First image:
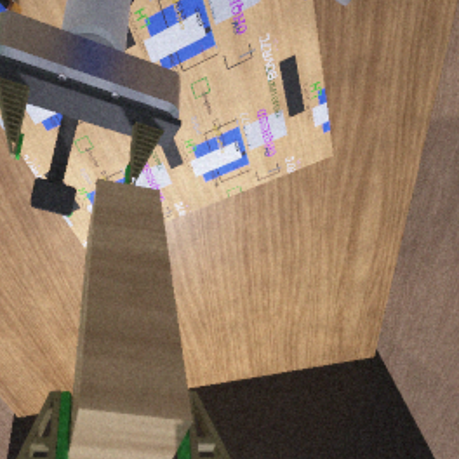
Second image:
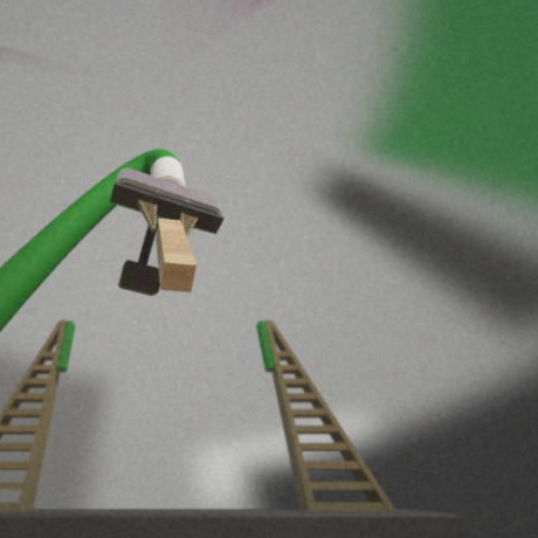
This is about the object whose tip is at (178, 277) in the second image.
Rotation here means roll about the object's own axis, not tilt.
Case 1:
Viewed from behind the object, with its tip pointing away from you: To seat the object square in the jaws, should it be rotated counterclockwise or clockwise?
counterclockwise

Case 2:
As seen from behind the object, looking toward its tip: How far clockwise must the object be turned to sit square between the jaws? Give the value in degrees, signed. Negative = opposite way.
-11

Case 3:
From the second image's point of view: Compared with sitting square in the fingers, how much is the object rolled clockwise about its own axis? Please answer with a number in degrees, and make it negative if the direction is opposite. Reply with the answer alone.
-11

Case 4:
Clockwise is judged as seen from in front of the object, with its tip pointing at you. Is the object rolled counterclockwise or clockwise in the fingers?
counterclockwise
